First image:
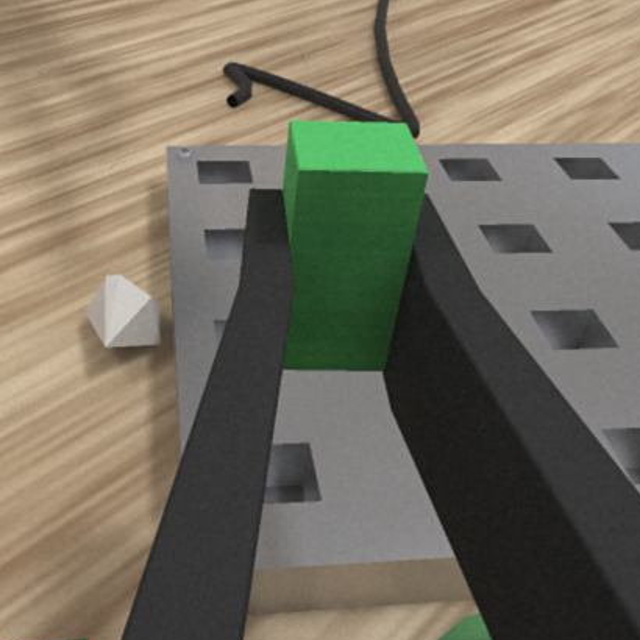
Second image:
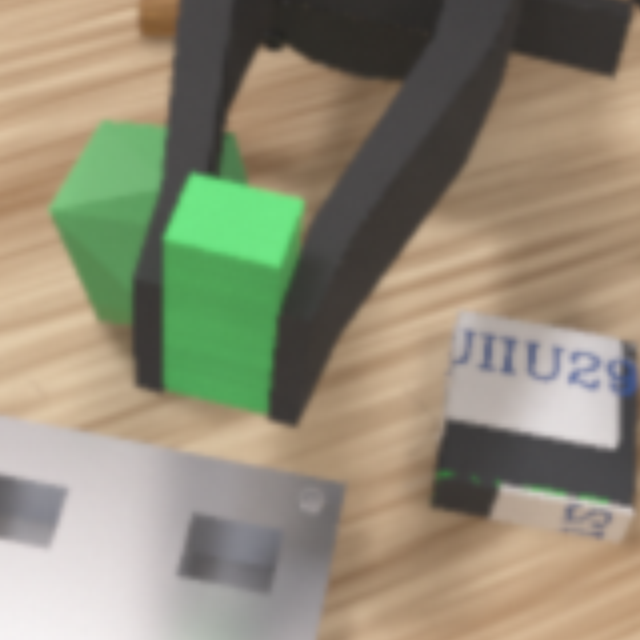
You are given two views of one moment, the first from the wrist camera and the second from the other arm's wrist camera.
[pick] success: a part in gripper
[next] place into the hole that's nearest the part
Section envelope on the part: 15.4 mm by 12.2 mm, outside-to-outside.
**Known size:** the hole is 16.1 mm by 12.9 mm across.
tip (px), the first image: x=324, y=341
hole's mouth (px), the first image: x=273, y=472
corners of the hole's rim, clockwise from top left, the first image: x=227, y=446, x=309, y=442, x=322, y=501, x=233, y=505
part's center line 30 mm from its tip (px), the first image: x=351, y=169
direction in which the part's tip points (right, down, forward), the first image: [-0.04, 0.82, 0.57]
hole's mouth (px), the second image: x=230, y=553
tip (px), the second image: x=227, y=371
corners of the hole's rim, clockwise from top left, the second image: x=192, y=512, x=284, y=530, x=269, y=595, x=175, y=576
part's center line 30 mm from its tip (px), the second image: x=234, y=237
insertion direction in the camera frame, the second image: [-0.04, 0.54, 0.84]
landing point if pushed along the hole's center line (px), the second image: x=220, y=515
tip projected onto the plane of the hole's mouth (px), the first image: x=296, y=504

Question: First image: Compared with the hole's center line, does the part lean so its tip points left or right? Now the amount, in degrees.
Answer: right, 0.5 degrees

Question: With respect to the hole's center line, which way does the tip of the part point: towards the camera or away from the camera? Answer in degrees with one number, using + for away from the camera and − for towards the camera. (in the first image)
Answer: -0.8

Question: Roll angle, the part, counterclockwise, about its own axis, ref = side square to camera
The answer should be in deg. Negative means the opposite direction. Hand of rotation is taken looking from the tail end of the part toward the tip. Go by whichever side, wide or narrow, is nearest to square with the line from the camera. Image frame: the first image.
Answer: 13.4

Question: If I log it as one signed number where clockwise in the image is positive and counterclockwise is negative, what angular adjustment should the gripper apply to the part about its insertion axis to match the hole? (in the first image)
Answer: -4.1°

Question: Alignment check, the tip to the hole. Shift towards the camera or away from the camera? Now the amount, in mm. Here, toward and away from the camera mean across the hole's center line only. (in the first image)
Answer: away, 6 mm
